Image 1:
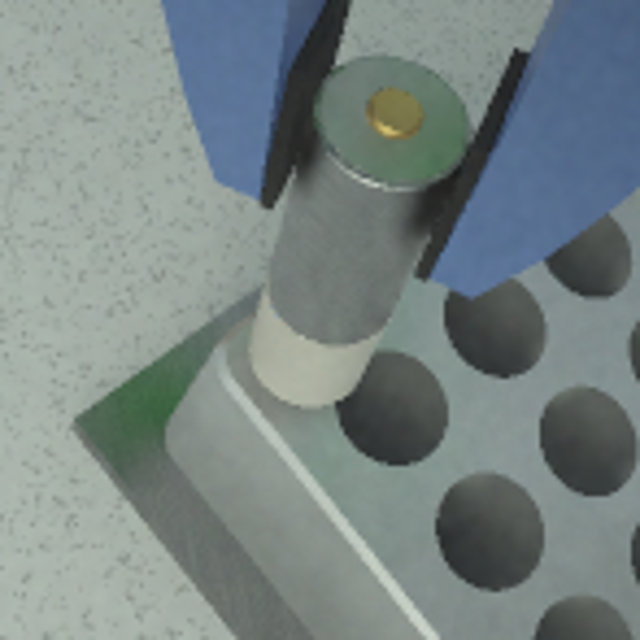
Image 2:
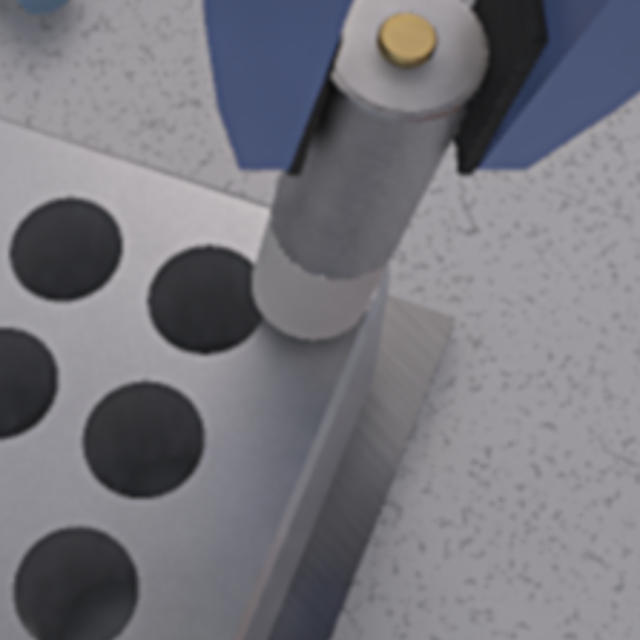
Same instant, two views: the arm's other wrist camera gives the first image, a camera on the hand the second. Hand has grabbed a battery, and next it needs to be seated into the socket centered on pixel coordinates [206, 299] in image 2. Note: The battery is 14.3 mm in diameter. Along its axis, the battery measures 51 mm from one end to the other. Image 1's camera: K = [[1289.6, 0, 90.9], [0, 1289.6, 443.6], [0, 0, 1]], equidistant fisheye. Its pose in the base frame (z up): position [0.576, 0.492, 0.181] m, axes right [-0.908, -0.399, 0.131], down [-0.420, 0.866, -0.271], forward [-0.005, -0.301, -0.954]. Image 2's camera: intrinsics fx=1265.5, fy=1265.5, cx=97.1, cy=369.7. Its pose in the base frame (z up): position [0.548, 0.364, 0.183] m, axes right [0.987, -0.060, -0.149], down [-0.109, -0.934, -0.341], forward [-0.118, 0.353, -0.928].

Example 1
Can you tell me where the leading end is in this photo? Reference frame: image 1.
(307, 353)
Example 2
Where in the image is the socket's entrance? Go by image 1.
(392, 407)
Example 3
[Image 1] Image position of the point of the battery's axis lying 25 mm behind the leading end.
(344, 254)
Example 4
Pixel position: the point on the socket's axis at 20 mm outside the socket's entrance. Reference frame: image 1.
(455, 352)
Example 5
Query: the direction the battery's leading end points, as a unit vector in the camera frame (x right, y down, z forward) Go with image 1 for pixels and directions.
[0.00, 0.34, 0.94]
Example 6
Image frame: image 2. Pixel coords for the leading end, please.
(310, 285)
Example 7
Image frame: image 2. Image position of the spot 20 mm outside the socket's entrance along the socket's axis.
(194, 227)
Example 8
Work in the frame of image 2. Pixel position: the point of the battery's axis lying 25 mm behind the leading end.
(349, 187)
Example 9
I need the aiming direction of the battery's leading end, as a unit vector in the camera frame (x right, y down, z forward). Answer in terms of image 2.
[0.00, 0.34, 0.94]
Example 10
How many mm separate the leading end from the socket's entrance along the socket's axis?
2 mm
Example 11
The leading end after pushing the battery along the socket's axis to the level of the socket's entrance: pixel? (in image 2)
(310, 292)
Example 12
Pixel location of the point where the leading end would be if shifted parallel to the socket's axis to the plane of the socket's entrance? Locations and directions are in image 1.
(302, 358)
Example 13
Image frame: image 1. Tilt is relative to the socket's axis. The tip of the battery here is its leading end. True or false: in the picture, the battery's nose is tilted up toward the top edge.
False
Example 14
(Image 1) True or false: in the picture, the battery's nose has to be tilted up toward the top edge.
True
